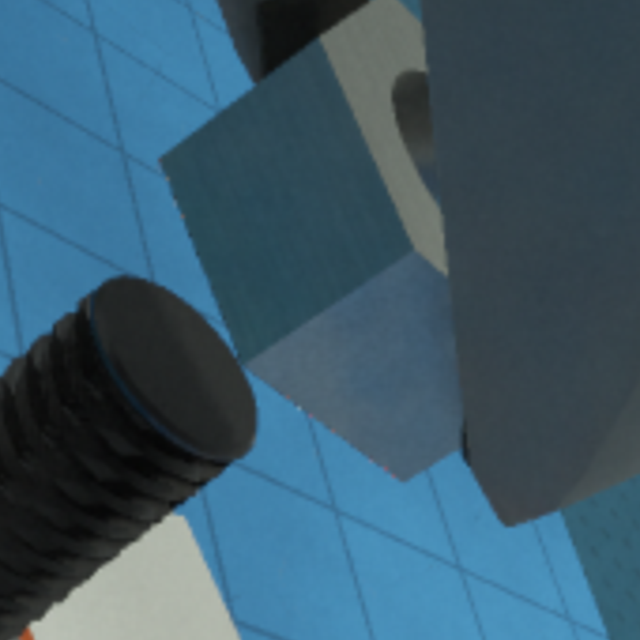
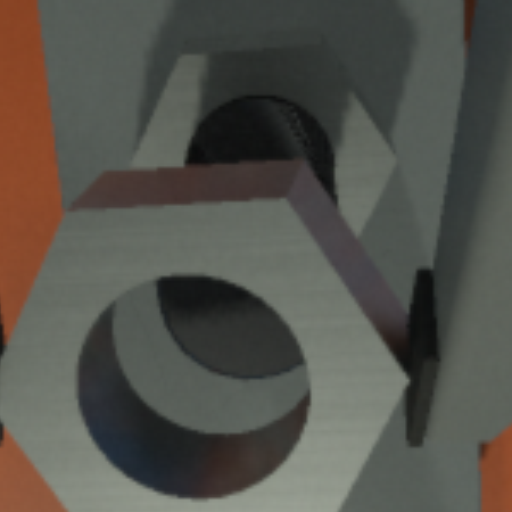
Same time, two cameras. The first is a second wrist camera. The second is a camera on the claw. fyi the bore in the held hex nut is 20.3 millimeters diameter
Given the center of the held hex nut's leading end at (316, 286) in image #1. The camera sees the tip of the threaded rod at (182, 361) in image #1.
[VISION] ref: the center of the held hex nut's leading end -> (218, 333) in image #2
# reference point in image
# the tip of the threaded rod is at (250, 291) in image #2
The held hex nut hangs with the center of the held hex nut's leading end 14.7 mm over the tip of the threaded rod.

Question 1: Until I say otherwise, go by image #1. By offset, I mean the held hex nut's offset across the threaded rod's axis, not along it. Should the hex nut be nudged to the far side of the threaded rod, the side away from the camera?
Yes

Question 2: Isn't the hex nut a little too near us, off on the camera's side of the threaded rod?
Yes

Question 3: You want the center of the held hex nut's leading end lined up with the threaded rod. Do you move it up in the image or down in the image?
up

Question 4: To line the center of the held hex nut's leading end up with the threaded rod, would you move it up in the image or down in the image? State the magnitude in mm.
up, 2.3 mm

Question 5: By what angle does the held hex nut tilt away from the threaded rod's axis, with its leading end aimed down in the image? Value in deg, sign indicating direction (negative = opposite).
-4.6

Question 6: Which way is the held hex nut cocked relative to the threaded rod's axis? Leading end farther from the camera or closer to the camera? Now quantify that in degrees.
farther, 3.1°

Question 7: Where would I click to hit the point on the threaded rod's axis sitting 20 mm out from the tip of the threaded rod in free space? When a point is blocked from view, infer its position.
(348, 223)

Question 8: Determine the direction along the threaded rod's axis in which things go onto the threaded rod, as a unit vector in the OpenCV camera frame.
[-0.73, 0.58, 0.37]

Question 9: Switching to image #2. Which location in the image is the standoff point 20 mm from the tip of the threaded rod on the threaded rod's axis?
(246, 350)

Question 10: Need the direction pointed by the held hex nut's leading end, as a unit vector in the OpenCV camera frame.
[0.14, -0.36, 0.92]

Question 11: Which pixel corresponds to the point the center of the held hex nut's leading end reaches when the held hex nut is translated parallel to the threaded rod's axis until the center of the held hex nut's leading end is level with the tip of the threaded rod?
(223, 291)

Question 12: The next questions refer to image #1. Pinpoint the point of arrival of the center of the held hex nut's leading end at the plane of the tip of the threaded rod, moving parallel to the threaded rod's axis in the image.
(193, 387)
